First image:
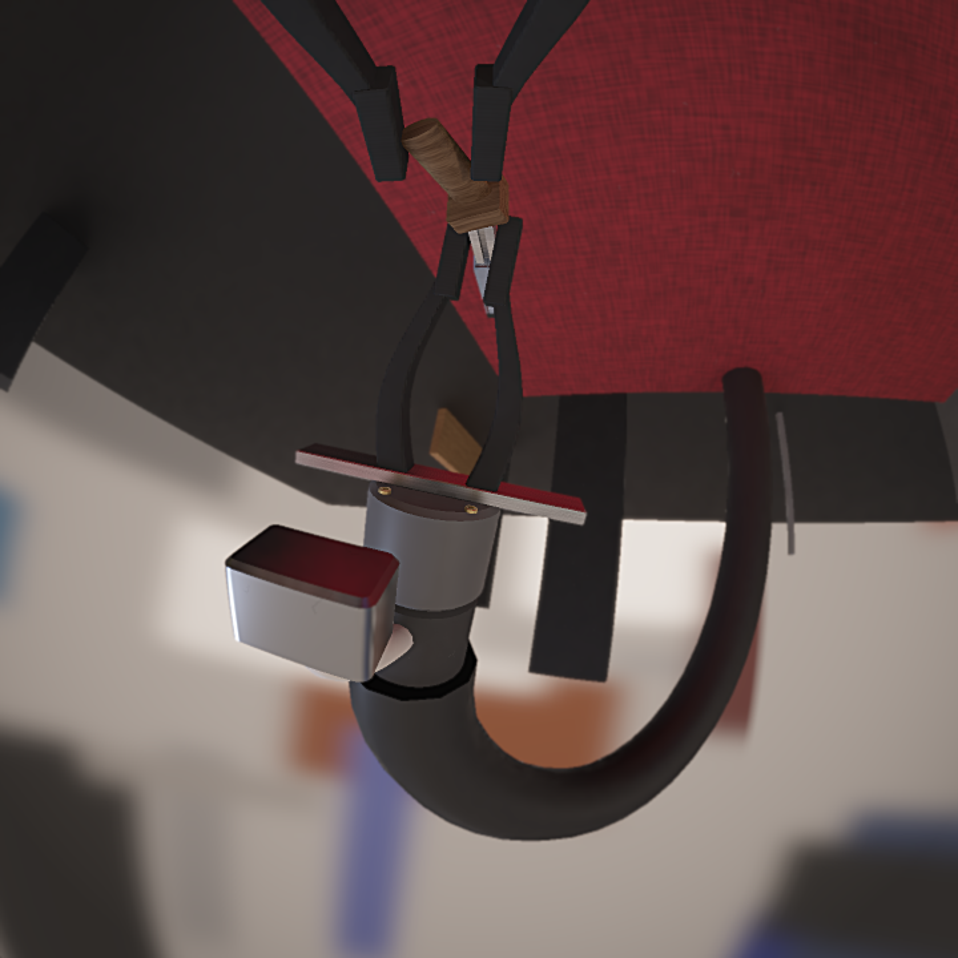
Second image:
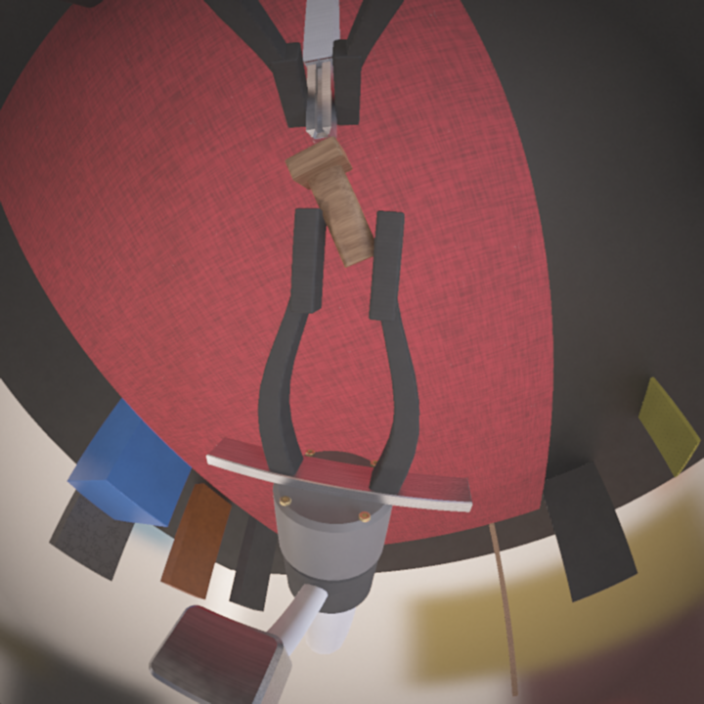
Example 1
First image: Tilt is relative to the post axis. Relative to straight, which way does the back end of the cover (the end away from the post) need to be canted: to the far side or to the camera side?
Camera side
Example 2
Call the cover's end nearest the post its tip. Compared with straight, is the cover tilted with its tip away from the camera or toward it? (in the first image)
It's tilted with its tip toward the camera.
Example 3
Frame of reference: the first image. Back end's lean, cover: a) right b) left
b
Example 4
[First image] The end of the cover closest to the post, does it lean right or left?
It leans right.
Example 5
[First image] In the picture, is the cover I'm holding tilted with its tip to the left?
No
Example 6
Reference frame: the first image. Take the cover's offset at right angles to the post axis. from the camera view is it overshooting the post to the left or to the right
to the right
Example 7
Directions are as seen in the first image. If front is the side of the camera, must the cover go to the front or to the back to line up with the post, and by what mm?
To the back, 1.4 mm.
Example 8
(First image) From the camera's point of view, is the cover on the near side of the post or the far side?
The near side.
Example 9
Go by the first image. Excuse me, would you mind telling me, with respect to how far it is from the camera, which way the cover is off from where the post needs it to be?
Too near the camera
